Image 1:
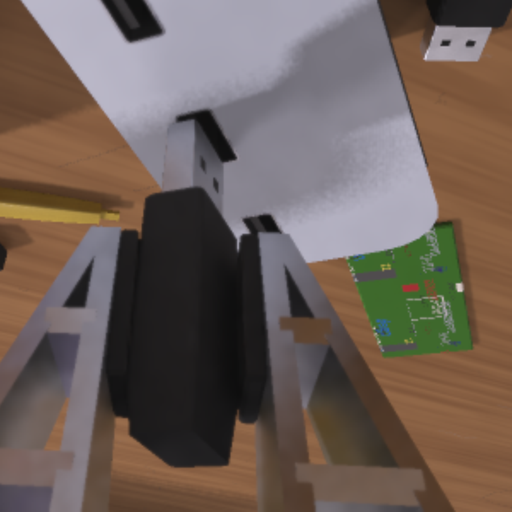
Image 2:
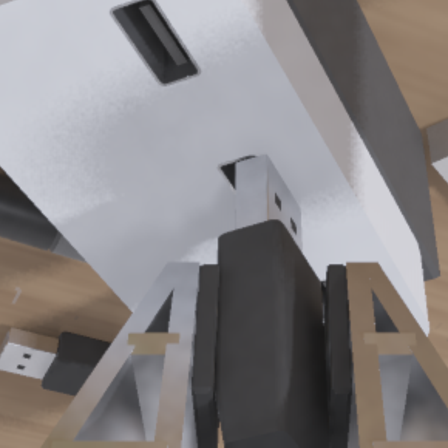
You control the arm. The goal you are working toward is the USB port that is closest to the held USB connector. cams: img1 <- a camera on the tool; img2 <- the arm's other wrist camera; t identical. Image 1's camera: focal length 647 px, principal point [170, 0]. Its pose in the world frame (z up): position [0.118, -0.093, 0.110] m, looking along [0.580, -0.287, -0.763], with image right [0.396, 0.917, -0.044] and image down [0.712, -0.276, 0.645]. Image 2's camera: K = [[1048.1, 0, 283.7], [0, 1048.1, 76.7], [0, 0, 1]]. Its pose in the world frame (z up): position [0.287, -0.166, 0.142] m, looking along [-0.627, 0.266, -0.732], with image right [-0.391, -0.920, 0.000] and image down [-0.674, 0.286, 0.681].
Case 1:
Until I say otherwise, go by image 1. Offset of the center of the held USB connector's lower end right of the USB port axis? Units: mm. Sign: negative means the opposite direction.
-2

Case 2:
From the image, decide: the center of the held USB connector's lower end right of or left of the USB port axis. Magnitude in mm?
Left, 2 mm

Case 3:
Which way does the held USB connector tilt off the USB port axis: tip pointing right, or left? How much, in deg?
Right, 1.7°

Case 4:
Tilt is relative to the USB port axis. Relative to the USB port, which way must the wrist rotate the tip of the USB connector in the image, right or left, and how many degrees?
Left, 1.7 degrees

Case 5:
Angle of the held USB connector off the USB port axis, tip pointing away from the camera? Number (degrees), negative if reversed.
-0.6

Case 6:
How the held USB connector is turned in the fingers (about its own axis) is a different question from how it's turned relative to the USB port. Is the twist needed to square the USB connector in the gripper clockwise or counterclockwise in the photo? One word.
clockwise

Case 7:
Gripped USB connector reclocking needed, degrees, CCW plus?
-22.3°

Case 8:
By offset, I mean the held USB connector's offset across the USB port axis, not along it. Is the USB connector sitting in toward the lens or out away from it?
out
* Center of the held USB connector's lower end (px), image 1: [196, 144]
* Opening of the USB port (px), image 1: [208, 138]
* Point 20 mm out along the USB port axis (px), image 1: [208, 267]
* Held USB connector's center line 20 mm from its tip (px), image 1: [189, 274]
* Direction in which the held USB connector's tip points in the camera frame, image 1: [0.07, -0.65, 0.75]
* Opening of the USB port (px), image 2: [256, 190]
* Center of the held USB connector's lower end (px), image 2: [268, 185]
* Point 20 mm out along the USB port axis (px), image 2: [252, 318]
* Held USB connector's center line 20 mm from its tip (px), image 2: [271, 312]
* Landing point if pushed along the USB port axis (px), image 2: [268, 184]
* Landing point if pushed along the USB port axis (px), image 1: [196, 143]

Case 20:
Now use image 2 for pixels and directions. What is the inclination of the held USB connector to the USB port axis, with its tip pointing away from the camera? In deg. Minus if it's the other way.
0.7
